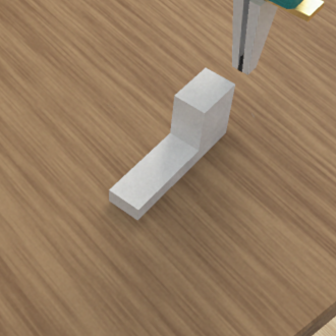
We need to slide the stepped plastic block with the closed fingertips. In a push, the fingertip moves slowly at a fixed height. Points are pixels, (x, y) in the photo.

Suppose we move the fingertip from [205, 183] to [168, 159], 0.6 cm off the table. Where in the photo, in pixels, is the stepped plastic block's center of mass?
[187, 133]

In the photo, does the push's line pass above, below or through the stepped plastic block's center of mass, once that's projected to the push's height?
Below it

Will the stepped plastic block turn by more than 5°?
Yes
